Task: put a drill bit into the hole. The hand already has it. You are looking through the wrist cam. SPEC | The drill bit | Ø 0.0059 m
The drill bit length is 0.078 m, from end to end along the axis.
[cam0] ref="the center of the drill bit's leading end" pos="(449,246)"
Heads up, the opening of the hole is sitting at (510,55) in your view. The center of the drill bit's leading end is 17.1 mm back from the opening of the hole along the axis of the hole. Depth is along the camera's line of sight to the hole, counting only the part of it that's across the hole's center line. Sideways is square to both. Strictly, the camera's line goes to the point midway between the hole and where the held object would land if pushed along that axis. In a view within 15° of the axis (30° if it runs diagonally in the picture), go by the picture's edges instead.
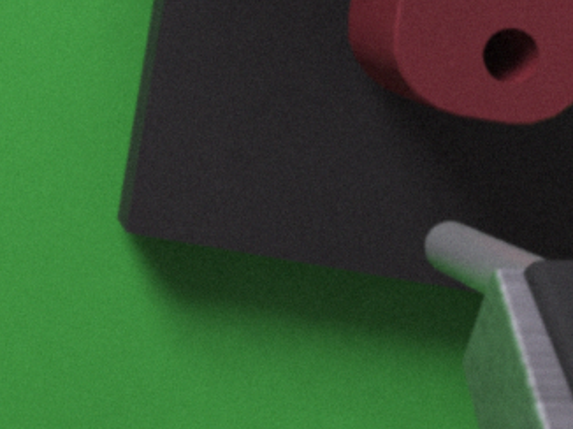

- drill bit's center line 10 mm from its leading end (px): (481,261)
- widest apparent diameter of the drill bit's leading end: 42 px
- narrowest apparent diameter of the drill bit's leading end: 41 px
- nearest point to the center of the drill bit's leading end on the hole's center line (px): (568,71)
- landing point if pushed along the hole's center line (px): (402,215)

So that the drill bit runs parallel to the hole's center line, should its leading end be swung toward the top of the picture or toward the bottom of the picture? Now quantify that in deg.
up, 3°

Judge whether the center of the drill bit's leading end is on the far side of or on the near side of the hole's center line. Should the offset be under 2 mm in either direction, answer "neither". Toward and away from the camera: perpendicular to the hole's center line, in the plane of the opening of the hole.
near side

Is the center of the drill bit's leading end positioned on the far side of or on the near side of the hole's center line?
near side
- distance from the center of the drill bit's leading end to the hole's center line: 2.41 cm
